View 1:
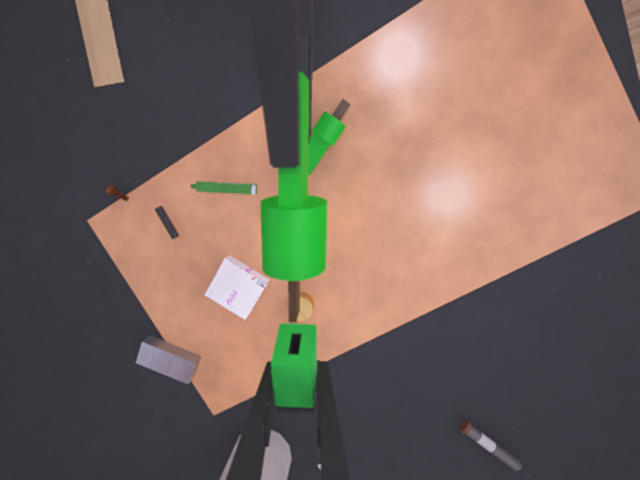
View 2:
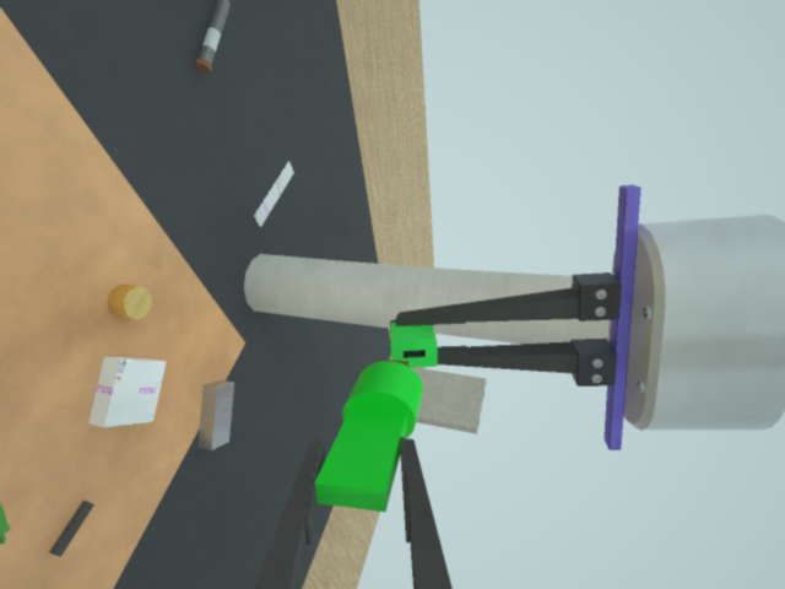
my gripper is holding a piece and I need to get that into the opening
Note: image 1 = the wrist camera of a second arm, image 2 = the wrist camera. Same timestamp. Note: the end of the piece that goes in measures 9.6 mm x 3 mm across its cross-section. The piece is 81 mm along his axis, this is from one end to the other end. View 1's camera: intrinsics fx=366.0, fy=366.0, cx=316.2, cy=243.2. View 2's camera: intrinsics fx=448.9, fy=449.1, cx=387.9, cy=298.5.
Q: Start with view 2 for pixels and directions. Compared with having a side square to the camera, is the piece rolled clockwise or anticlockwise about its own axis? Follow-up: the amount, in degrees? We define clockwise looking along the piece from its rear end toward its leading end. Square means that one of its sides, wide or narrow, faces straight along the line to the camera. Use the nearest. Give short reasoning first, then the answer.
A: Across its leading end, its midline runs from (388, 362) to (408, 363)
Square to the camera, that would run from (389, 359) to (408, 366)
So it's rolled about 19° anticlockwise
So: anticlockwise, 19 deg

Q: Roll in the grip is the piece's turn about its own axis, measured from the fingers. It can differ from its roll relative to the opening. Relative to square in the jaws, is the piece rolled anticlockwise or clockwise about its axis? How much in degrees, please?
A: anticlockwise, 1 deg

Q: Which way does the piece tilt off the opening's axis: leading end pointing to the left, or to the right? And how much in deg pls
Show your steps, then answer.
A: Leading end at (398, 363)
50 mm back along its center line: (374, 430)
If it were straight, that would be at (404, 433)
The difference has a component of 29.8 px to the left
At about 2.91 px/mm, that's 29.8 / 2.91 = 10.2 mm
Its rear end leans asin(10.2 / 50) = 12° that way, so its leading end points to the right
So: right, 12 deg

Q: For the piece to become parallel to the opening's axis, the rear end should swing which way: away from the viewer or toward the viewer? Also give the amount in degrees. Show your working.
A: Leading end at (398, 363)
50 mm back along its center line: (374, 430)
If it were straight, that would be at (404, 433)
The difference has a component of 3.7 px toward the viewer
At about 2.44 px/mm, that's 3.7 / 2.44 = 1.5 mm
Its rear end leans asin(1.5 / 50) = 2° that way, so its leading end points away from the viewer
So: away, 2 deg

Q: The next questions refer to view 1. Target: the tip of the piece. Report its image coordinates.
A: (294, 316)

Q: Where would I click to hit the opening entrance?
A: (295, 343)

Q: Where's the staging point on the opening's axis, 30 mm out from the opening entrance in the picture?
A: (291, 274)

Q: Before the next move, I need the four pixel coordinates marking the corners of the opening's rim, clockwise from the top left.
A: (291, 333), (301, 333), (298, 354), (287, 354)

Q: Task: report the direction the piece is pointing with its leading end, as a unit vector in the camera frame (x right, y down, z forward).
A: [-0.02, 0.95, 0.30]

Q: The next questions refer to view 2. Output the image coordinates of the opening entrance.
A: (414, 354)

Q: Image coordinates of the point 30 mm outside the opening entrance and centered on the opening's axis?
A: (419, 388)

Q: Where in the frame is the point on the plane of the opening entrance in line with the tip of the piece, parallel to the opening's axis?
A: (398, 356)

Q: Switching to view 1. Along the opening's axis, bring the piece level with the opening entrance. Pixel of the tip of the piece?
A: (295, 329)

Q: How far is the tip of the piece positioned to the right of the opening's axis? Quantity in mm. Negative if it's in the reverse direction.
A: 0.3

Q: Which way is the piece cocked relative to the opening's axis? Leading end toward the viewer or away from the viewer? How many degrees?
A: toward, 12 deg

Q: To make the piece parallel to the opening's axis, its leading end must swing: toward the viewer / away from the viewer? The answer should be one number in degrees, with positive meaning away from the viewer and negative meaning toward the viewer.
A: 12
